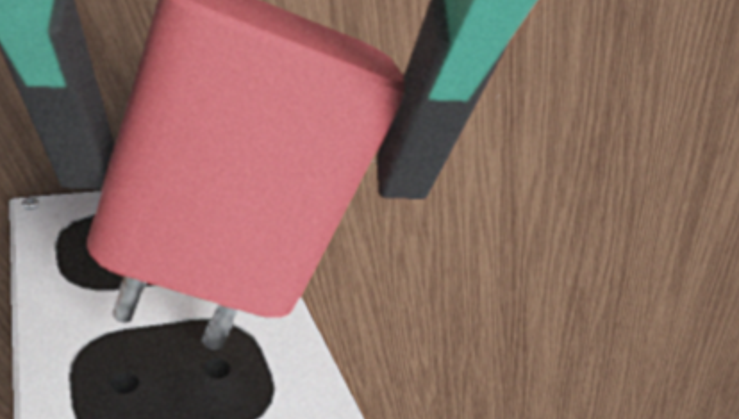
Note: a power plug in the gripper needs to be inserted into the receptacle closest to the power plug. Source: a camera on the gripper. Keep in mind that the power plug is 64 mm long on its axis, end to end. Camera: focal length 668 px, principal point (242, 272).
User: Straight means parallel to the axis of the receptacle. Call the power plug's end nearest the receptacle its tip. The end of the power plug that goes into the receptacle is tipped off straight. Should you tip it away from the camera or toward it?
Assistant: away

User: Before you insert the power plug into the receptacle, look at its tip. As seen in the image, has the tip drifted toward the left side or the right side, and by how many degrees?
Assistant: The left side, 17 degrees

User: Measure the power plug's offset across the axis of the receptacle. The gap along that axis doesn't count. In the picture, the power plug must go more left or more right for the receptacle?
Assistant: More right

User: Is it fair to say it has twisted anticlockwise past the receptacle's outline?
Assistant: No

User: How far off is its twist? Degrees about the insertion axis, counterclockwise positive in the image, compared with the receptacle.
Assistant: -17

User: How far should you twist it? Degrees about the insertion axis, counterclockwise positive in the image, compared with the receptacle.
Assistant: +17

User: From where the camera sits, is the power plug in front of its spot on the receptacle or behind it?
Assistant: behind
